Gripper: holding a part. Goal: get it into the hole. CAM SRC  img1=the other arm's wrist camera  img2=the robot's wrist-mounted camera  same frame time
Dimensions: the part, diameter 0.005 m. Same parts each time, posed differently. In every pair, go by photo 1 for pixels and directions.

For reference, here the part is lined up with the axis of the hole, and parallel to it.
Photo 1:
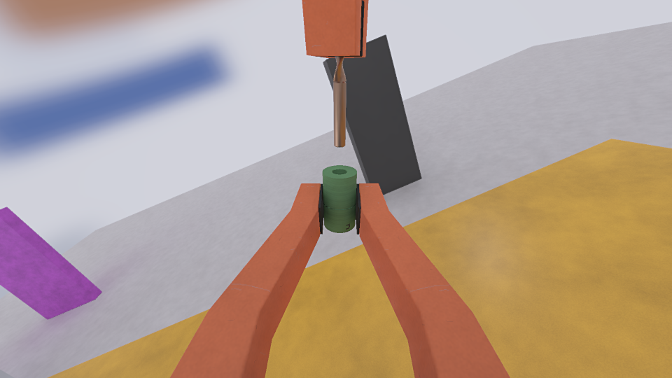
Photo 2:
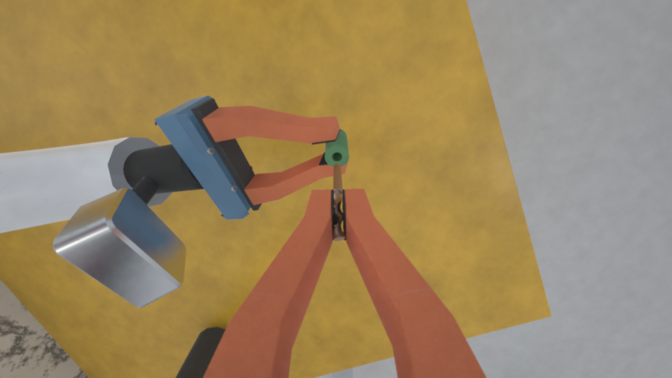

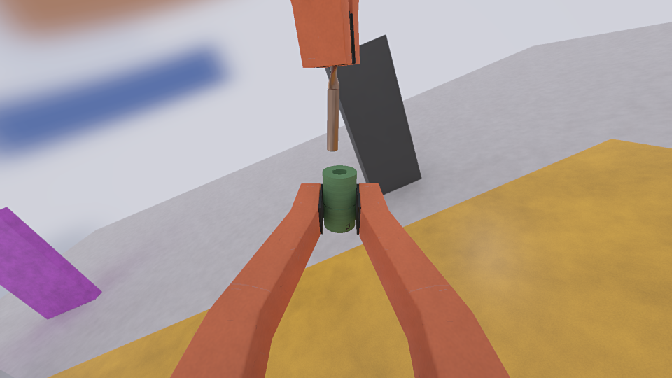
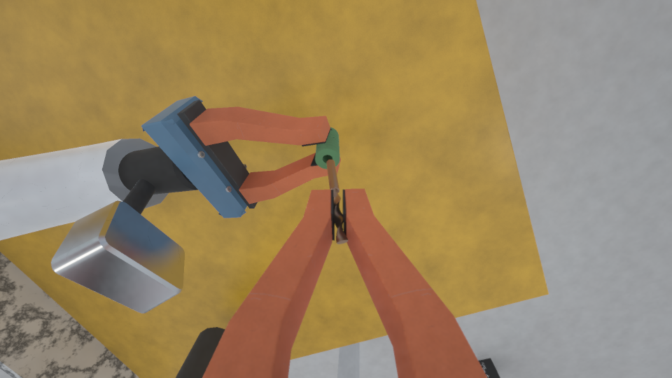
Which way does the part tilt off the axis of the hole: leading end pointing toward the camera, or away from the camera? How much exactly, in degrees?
toward, 5 deg

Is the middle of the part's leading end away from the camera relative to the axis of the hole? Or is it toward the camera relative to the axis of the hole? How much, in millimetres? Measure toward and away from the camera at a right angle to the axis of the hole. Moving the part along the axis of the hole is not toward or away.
away, 3.0 mm

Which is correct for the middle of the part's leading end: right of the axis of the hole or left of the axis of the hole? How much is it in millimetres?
left, 3.2 mm
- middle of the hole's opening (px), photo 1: (339, 171)
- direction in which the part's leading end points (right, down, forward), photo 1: [-0.03, 0.93, 0.36]

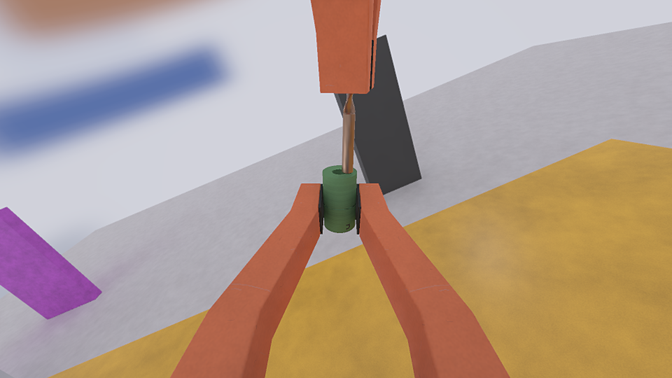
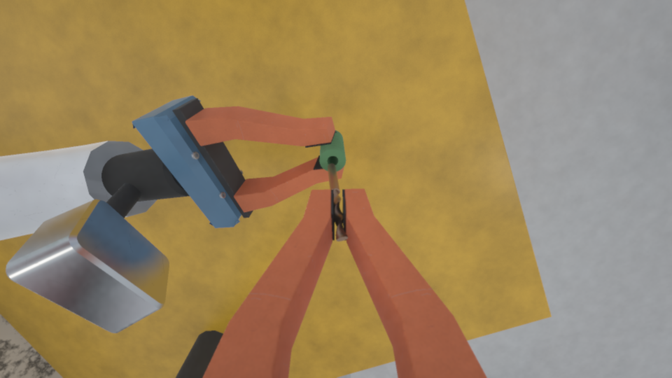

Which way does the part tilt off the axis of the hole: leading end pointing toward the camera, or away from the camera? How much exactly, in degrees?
toward, 3 deg

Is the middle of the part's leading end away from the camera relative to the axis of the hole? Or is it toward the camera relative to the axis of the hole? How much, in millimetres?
toward, 1.7 mm

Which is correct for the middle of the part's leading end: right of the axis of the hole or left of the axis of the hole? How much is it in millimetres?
right, 3.4 mm
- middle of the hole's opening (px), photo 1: (339, 171)
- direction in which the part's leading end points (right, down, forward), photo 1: [-0.01, 0.92, 0.38]

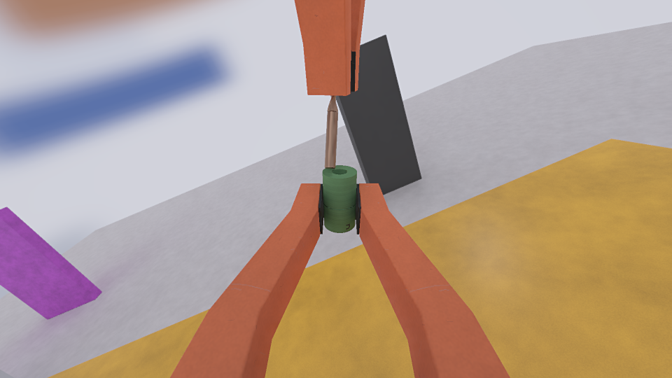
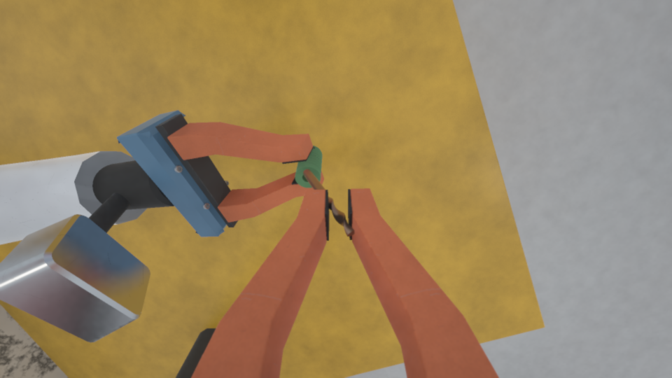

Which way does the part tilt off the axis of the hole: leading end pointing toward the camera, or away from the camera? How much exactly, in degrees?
toward, 25 deg

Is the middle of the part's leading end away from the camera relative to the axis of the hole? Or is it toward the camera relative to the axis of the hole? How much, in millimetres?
away, 1.0 mm

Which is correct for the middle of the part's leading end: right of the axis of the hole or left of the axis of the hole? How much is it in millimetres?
left, 4.3 mm
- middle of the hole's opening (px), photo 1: (339, 171)
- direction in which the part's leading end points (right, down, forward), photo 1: [-0.05, 1.00, 0.02]
